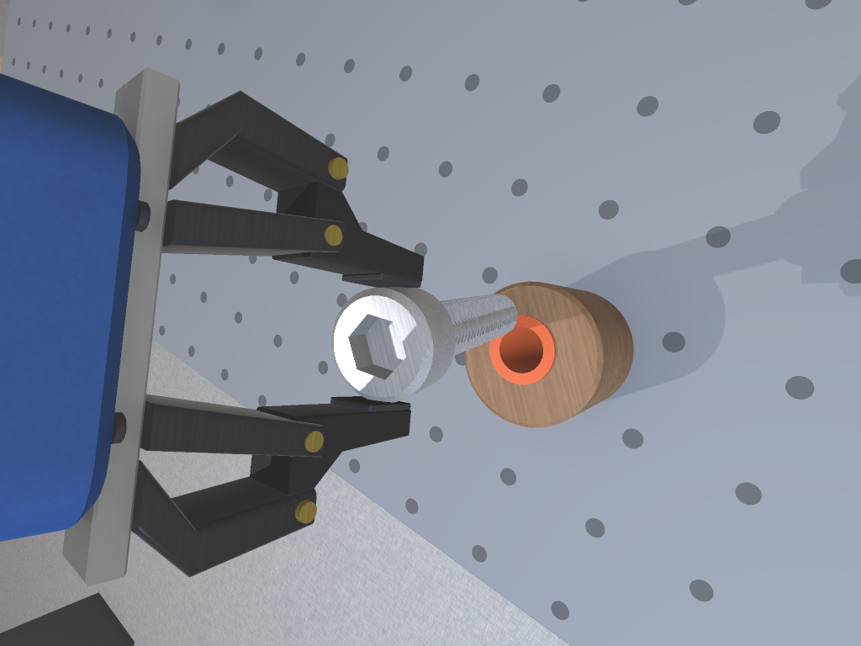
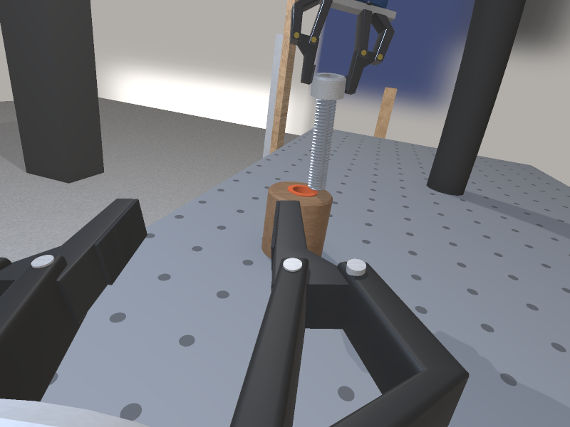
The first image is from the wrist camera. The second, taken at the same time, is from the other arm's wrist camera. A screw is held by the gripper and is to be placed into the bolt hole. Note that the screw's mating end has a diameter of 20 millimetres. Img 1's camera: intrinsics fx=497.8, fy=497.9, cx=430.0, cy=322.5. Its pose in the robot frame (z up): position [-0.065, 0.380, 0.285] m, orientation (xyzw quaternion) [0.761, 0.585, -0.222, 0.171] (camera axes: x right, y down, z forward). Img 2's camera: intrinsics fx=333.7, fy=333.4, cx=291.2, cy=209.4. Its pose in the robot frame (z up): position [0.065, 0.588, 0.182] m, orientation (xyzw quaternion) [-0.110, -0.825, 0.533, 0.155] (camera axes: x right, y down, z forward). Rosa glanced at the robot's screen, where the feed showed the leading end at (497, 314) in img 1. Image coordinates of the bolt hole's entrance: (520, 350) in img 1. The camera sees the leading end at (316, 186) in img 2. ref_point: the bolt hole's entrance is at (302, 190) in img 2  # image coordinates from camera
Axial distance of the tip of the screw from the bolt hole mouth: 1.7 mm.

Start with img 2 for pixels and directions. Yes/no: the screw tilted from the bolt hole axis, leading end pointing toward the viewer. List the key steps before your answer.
If it were straight, the screw would be seen about 72° from end-on
It's seen about 63° from end-on
Its back end leans 72 - 63 = 9° toward the viewer, so its leading end points away from the viewer
Answer: No

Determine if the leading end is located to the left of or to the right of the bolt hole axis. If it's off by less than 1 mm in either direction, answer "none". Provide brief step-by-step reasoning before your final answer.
Leading end at (316, 186), bolt hole at (302, 190)
Gap along the axis ≈ 1.7 mm
Pushed straight in, it lands at (316, 188)
Its miss has a component of 13.1 px to the right
Scale that way ≈ 0.95 px/mm
Offset = 13.1 / 0.95 = 13.8 mm
Answer: Right

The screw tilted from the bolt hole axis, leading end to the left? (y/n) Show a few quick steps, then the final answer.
Leading end at (316, 186)
50 mm back along its center line: (321, 142)
If it were straight, that would be at (325, 140)
The difference has a component of 3.0 px to the left
At about 1.0 px/mm, that's 3.0 / 1.0 = 3.0 mm
Its back end leans asin(3.0 / 50) = 3° that way, so its leading end points to the right
Answer: No

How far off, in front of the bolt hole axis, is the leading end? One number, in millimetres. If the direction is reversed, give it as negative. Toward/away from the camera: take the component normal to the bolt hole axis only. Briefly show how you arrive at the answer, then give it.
Img 2: leading end at (316, 186), bolt hole at (302, 190)
Img 1: leading end at (497, 314), bolt hole at (520, 350)
Let g be the gap along the axis, d the offset away from img 2's camera, and s the offset to the right in img 2
s ≈ 13.9 mm
In img 2 it looks 6.0 mm out along the axis: 0.95 g + 0.32 d - 0.01 s = 6.0
In img 1 it looks 8.4 mm out along the axis: 0.38 g + 0.87 d - 0.31 s = 8.4
Solving: g = 1.8 mm, d = 13.8 mm
Answer: -13.8
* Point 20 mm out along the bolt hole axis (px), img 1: (502, 352)
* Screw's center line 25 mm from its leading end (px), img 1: (481, 318)
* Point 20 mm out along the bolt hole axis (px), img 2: (305, 171)
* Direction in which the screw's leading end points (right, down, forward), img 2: [-0.06, 0.85, 0.53]
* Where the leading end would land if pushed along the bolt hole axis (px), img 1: (499, 314)
